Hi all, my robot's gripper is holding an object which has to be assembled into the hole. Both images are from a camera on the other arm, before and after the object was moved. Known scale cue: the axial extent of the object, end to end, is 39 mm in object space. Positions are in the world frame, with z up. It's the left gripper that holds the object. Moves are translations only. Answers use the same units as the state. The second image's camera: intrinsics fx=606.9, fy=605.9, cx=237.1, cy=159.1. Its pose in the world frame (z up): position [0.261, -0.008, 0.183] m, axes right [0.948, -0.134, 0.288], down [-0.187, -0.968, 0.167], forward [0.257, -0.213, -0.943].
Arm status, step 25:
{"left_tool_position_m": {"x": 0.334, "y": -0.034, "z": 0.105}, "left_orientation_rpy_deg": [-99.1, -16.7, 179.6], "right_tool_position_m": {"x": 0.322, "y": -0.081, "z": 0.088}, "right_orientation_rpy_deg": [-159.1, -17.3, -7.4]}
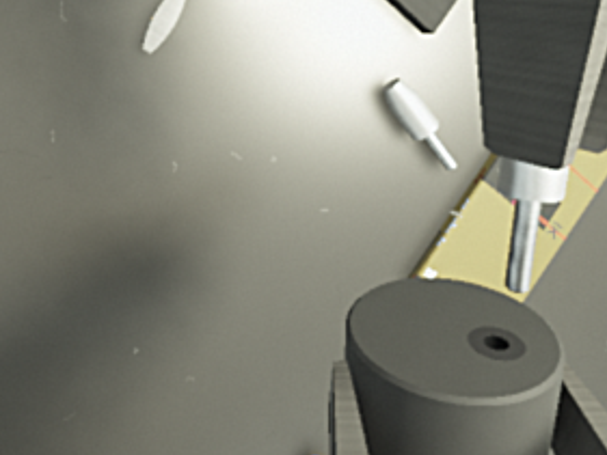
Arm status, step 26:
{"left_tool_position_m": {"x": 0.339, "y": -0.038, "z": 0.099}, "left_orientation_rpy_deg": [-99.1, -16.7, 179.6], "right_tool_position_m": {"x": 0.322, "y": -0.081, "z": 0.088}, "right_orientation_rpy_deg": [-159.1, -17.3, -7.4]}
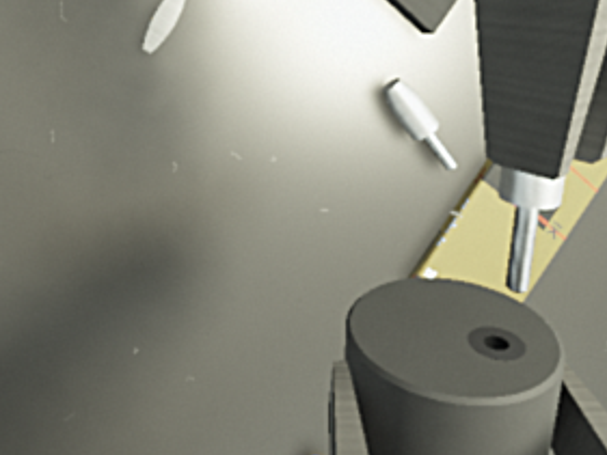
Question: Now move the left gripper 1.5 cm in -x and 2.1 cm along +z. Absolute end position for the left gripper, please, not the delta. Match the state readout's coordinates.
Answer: {"x": 0.324, "y": -0.038, "z": 0.120}
